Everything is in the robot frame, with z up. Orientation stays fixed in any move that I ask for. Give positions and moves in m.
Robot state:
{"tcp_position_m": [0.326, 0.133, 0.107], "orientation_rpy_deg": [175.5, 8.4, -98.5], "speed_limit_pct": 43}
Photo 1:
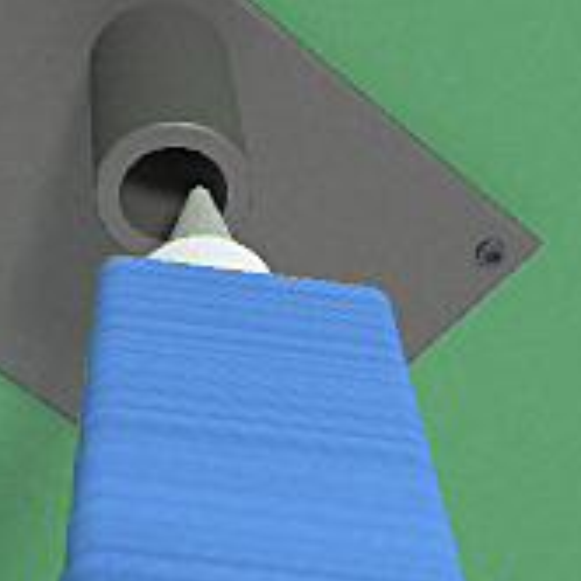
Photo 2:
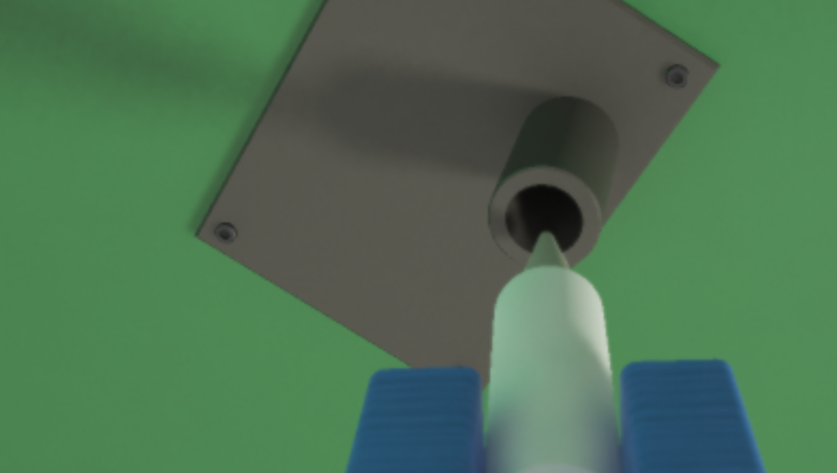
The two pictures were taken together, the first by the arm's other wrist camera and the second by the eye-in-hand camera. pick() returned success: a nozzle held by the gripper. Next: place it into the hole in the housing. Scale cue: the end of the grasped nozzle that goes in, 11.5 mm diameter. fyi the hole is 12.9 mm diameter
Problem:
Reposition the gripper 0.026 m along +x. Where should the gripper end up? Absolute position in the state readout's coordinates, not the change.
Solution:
[0.352, 0.133, 0.107]

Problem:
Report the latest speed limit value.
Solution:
43%

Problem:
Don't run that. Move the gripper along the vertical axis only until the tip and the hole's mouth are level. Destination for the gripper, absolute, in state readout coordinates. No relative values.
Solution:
[0.326, 0.133, 0.107]
